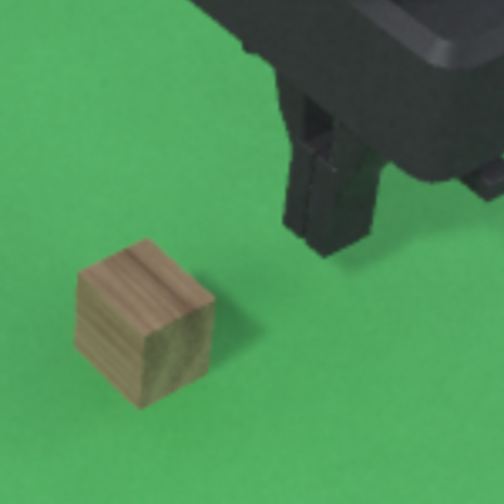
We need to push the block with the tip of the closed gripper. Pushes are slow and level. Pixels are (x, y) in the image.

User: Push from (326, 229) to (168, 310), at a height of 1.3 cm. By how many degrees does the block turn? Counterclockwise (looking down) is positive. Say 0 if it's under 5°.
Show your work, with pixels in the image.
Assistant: In the image, it goes mostly left.
The center of mass is at (143, 323).
The push's line passes through the center of mass.
Pushing left, through the center of mass, slides it with almost no turn.
Answer: 0
